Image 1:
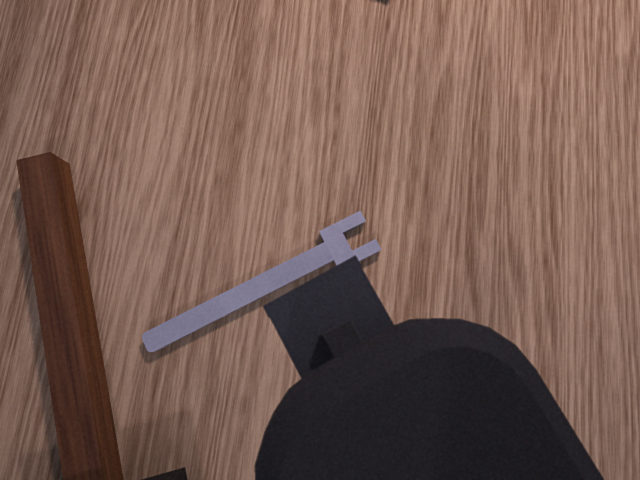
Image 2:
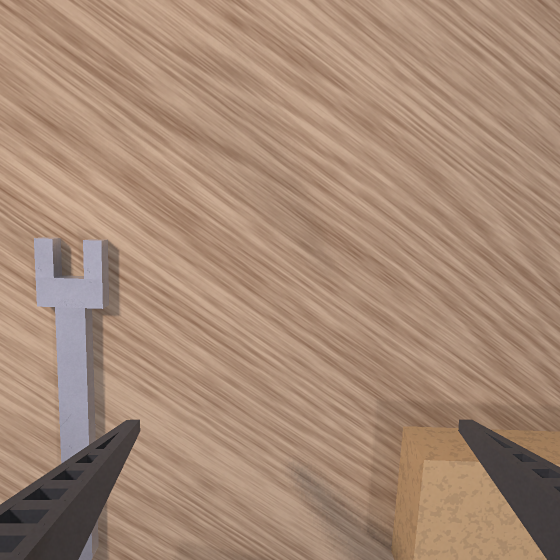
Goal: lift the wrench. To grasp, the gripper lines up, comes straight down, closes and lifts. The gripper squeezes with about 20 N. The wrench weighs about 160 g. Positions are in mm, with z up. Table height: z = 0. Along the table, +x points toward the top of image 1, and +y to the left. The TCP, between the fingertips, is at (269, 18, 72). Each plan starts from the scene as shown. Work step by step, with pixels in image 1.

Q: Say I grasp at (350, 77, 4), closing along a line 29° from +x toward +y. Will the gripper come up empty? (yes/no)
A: Open fingertips: (245, 214) and (319, 353)
Their height above the table: 4 mm
Way in: clear.
The fingers overlap it by 4 mm from their tips.
Width at the pads: 13 mm
Once gripped, the pads press on it head-on.
Weight: about 160 g
Center of mass: (271, 280), 5 mm horizontally from the middle of where it's gripped
The pads can hold that.
Answer: no

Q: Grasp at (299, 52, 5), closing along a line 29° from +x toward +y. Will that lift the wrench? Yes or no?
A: Open fingertips: (280, 290) and (359, 438)
Their height above the table: 5 mm
Way in: a finger hits the wrench at (276, 289).
Answer: No

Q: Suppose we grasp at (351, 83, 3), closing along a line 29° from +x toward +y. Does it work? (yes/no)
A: Open fingertips: (236, 213) and (309, 351)
Their height above the table: 3 mm
Way in: clear.
The fingers overlap it by 5 mm from their tips.
Width at the pads: 13 mm
Once gripped, the pads press on it head-on.
Weight: about 160 g
Center of mass: (271, 280), 1 mm horizontally from the middle of where it's gripped
The pads can hold that.
Answer: yes

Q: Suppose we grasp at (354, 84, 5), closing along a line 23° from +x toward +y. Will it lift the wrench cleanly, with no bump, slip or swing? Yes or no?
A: Open fingertips: (241, 206) and (300, 351)
Their height above the table: 5 mm
Way in: clear.
The fingers overlap it by 3 mm from their tips.
Width at the pads: 13 mm
Once gripped, the pads press on it head-on.
Weight: about 160 g
Center of mass: (271, 280), 0 mm horizontally from the middle of where it's gripped
The pads can hold that.
Answer: Yes

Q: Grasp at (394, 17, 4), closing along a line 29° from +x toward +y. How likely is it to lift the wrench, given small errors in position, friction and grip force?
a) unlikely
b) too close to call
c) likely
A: Open fingertips: (333, 153) and (409, 284)
Their height above the table: 4 mm
Way in: clear.
Between the pads: nothing. They close 3 mm to the side of it.
Answer: a
